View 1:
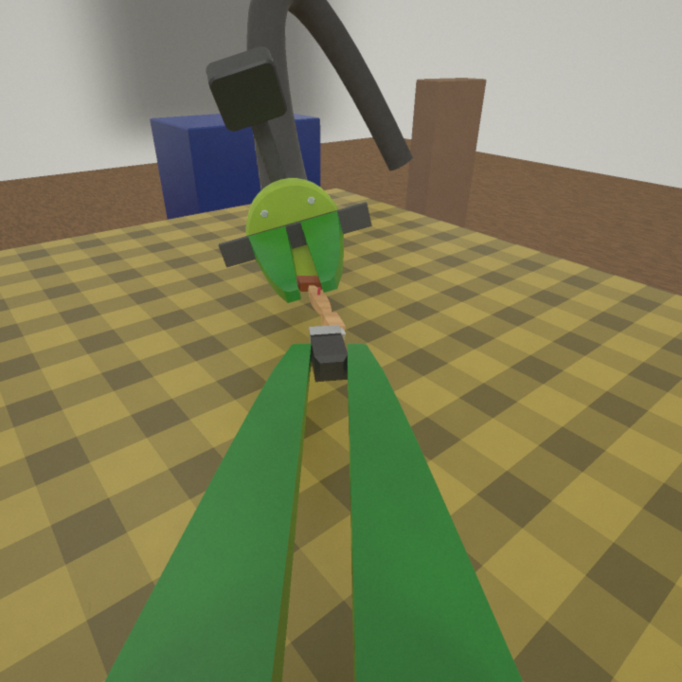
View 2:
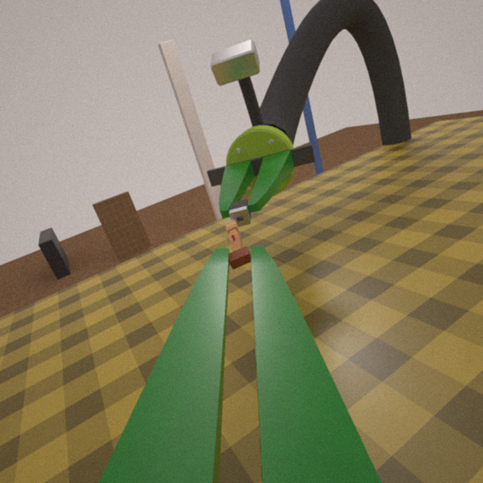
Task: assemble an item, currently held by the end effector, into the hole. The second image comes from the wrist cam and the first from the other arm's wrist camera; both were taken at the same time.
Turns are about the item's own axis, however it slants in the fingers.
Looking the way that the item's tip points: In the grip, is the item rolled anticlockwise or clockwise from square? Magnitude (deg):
21° anticlockwise
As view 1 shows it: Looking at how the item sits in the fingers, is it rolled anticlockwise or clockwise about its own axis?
Clockwise
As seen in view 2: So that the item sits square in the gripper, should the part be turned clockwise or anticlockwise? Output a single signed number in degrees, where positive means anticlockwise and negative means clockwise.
-21
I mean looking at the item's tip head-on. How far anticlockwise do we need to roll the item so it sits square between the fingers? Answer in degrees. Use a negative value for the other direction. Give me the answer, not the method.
21
